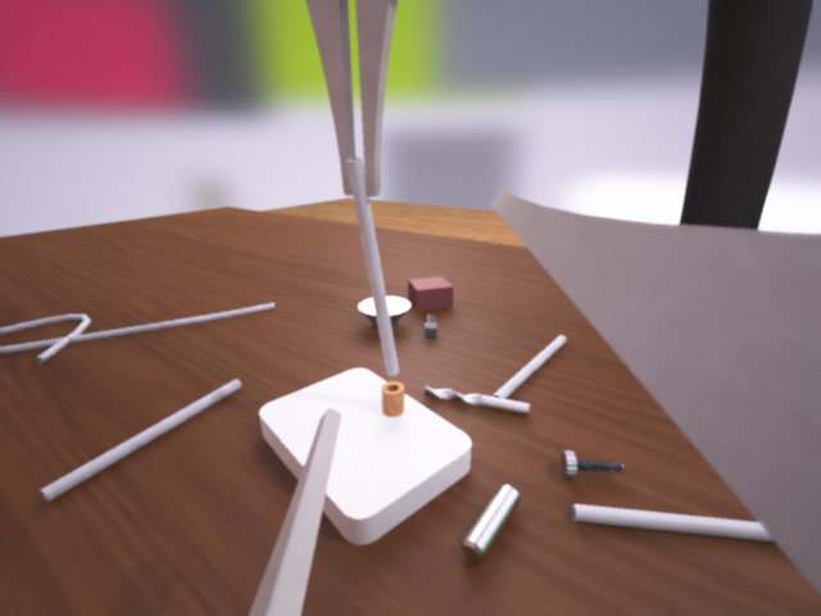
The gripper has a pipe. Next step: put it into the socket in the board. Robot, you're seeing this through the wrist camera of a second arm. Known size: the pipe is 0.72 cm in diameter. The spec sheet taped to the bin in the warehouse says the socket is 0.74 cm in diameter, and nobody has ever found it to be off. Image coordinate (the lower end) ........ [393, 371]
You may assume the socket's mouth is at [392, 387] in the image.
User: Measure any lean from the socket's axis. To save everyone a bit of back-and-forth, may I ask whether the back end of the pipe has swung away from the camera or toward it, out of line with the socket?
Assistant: Toward
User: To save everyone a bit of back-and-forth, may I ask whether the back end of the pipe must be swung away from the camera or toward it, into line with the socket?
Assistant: Away
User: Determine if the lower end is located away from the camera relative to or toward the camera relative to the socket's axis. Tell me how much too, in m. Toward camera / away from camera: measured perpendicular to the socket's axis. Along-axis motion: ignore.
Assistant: Toward, 0.0004 m
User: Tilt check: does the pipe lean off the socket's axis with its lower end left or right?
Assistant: Right
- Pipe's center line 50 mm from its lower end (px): [379, 297]
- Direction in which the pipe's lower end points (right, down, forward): [0.13, 0.87, 0.48]
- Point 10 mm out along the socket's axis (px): [392, 373]
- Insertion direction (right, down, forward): [0.01, 0.93, 0.37]
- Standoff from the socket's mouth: 0.0111 m
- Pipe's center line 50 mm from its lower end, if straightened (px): [390, 291]
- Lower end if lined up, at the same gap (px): [392, 371]
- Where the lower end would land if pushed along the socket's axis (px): [393, 388]
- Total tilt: 10°
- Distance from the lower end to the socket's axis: 0.0007 m
